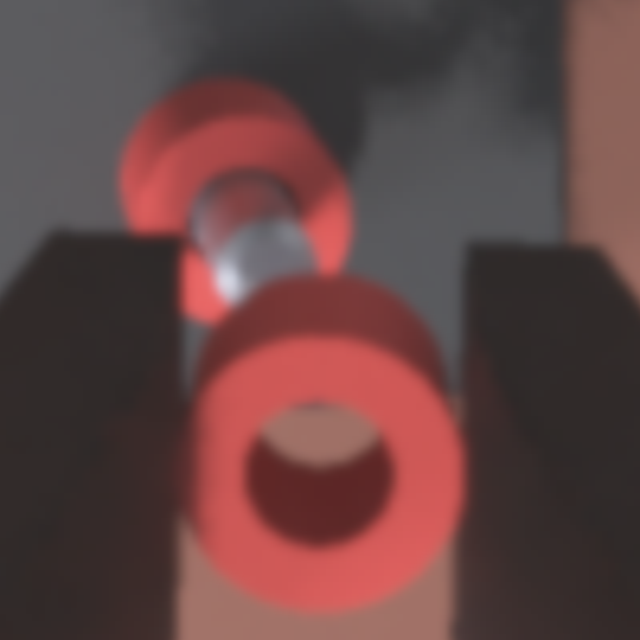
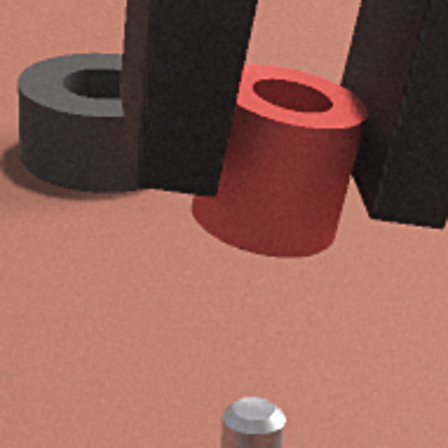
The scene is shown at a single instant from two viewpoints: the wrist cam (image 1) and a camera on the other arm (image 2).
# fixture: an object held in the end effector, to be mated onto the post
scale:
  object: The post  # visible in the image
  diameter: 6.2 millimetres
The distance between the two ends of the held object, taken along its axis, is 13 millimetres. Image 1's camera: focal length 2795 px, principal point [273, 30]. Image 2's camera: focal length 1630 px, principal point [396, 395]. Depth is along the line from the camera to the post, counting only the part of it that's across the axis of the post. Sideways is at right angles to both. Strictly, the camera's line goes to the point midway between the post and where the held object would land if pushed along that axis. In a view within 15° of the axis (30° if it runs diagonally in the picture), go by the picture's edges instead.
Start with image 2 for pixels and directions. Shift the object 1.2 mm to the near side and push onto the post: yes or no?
No. Tilt the object's rear end 8.6° left, pivoting on its leading end. Then make that move, and slide it straight on.
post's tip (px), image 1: [270, 275]
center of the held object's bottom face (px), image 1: [320, 395]
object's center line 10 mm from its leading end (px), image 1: [319, 456]
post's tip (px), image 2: [254, 408]
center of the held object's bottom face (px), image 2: [262, 224]
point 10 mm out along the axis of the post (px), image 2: [259, 321]
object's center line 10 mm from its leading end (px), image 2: [285, 126]
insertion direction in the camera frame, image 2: [-0.10, 0.84, 0.53]
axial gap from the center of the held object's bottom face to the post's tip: 19.8 mm
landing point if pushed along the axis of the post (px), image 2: [251, 402]
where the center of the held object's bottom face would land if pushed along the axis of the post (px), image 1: [271, 294]
